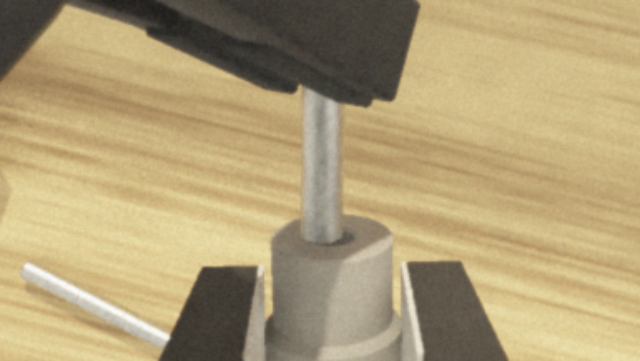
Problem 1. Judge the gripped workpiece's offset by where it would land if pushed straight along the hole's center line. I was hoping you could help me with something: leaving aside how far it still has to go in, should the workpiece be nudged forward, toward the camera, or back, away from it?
back

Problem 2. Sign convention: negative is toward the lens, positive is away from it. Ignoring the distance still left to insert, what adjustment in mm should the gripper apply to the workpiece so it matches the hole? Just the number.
2.5

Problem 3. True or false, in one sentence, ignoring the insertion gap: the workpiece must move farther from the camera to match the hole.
True, it must move farther from the camera.

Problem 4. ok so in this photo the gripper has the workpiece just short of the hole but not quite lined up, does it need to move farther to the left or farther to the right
farther to the right
